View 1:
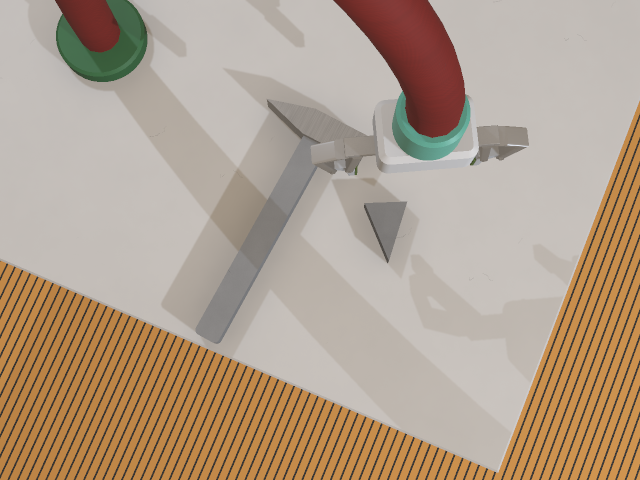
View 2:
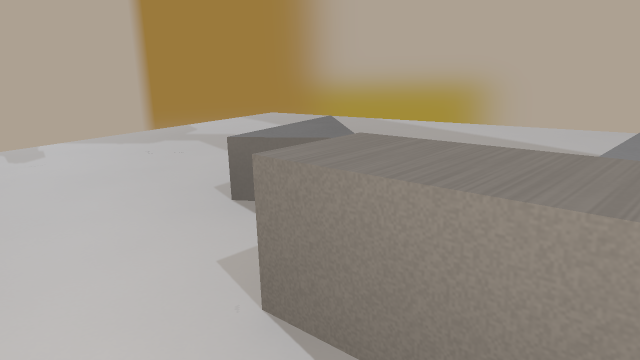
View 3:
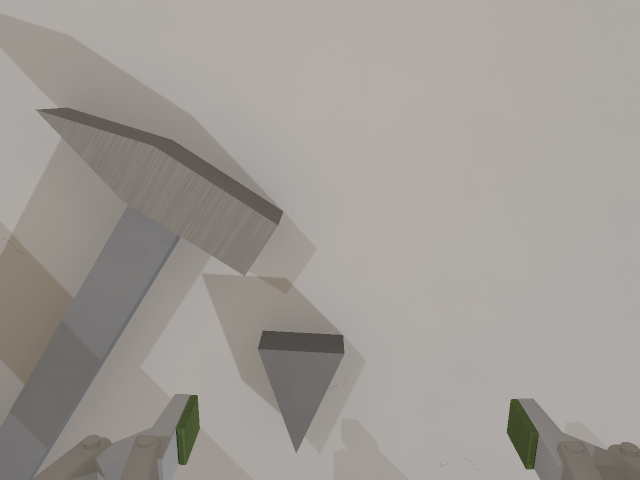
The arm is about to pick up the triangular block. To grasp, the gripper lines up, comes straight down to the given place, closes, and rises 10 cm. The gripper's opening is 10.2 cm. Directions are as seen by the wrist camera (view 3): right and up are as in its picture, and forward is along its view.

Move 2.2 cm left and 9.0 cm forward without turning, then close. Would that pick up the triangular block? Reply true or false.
true

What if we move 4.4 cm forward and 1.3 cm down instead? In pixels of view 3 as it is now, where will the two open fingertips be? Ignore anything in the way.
[223, 408] and [469, 412]

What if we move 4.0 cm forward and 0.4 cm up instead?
[221, 369] and [472, 372]

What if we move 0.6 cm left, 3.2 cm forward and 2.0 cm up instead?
[201, 334] and [462, 338]

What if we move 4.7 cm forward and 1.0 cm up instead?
[224, 351] and [468, 354]

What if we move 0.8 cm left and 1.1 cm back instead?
[165, 423] and [495, 427]

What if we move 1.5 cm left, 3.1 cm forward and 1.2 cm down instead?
[177, 415] and [439, 418]

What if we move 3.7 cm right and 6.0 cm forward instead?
[312, 367] and [541, 370]
